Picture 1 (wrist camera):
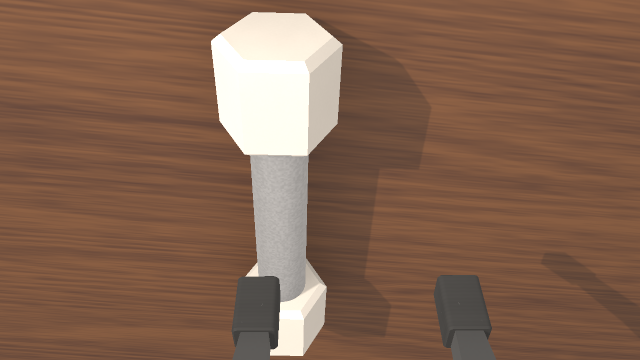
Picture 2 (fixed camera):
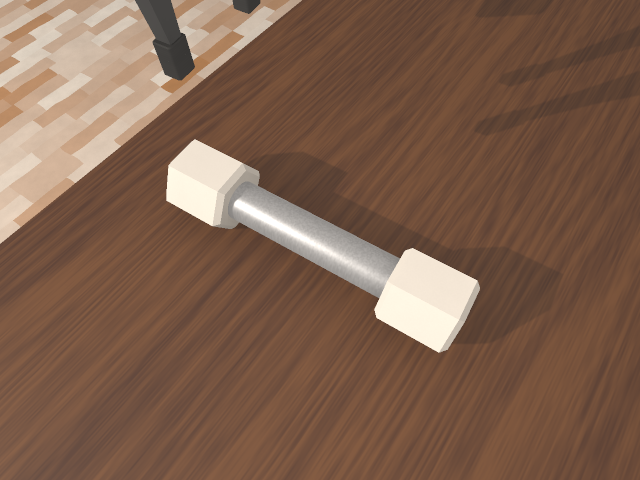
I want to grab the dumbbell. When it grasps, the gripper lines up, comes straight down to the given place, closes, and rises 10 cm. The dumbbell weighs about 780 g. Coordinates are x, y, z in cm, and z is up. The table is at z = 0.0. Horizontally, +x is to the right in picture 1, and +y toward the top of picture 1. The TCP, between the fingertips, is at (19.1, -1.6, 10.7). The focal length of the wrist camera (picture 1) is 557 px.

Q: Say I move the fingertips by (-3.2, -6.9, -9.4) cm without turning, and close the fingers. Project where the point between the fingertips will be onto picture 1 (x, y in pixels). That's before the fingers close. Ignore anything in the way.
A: (273, 213)

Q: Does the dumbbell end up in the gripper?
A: Yes.
